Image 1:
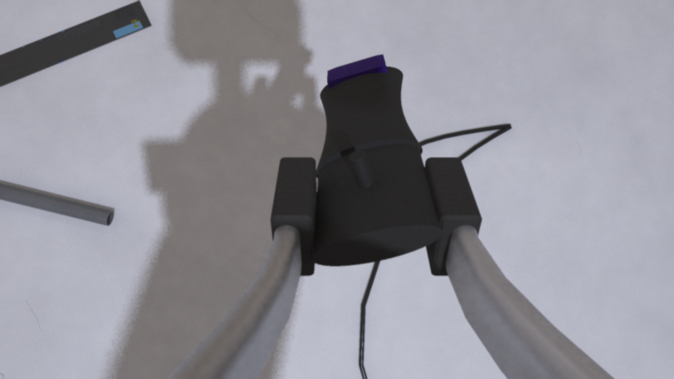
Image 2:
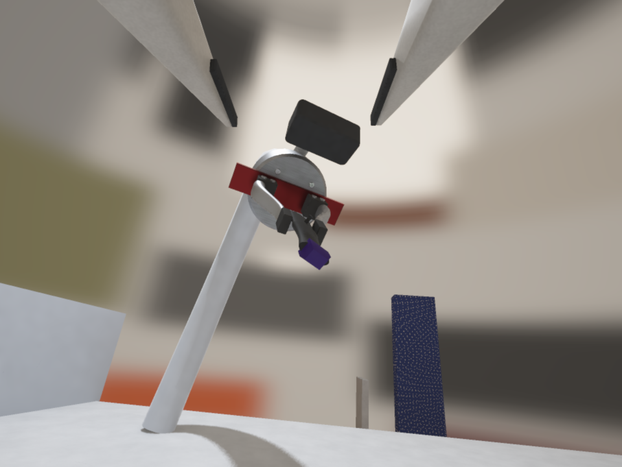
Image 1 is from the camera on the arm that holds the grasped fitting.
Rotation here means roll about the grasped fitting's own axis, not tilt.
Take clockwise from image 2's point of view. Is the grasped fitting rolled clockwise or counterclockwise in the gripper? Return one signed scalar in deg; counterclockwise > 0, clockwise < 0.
-17
